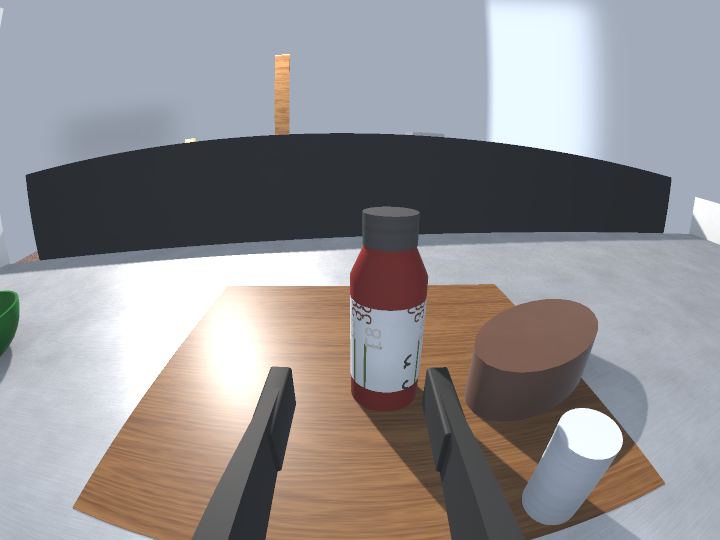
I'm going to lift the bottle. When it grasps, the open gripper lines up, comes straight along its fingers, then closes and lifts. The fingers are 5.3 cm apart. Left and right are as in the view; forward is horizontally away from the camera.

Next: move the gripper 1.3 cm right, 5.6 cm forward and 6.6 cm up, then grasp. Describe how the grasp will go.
It's held firmly, and lifts cleanly.

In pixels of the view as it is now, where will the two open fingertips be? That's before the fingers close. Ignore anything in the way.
(332, 200) and (440, 202)

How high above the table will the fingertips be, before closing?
11.5 cm
